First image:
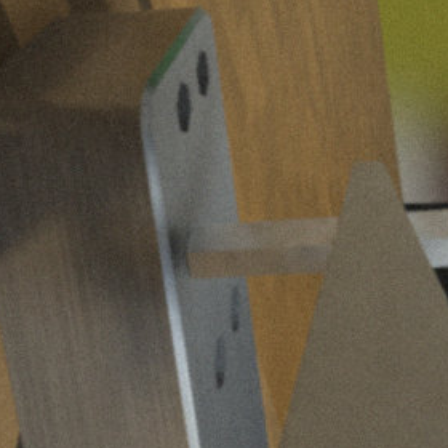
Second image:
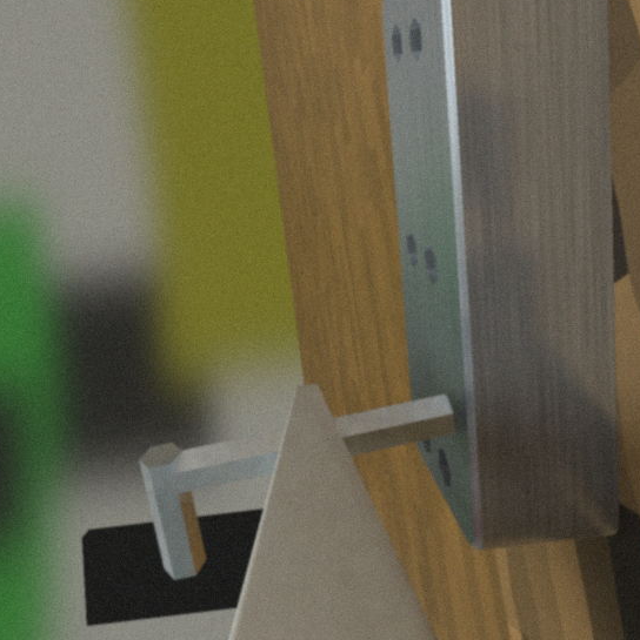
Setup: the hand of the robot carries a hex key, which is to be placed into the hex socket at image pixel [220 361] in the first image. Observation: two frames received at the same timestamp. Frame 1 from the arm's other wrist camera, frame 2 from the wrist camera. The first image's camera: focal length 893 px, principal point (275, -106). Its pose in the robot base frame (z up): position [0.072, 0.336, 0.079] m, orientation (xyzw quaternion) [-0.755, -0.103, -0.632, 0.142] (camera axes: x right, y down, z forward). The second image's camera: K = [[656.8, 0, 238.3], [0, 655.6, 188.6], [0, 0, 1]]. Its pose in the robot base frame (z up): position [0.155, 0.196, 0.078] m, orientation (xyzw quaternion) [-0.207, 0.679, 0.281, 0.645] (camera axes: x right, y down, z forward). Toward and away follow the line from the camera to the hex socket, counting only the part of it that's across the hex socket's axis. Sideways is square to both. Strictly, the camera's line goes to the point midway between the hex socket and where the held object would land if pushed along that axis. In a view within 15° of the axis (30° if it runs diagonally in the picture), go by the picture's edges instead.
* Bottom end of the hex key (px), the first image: (192, 251)
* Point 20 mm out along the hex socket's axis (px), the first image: (325, 361)
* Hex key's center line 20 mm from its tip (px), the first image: (307, 245)
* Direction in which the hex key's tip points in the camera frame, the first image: [-0.96, 0.14, 0.22]
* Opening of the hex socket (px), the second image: (430, 265)
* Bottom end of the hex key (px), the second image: (449, 413)
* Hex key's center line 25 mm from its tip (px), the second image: (339, 437)
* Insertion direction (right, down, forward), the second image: [0.99, -0.11, 0.01]
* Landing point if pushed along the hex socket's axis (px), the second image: (456, 412)
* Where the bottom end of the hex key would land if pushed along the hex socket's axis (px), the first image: (183, 251)
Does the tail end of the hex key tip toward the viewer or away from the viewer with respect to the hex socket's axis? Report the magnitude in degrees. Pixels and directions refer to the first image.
4.8° toward
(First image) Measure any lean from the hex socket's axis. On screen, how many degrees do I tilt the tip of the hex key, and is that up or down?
1.6°, up
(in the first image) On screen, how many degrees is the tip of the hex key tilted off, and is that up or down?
1.6°, down
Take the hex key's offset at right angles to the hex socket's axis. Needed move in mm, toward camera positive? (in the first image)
-28 mm
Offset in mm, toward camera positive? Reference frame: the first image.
28 mm
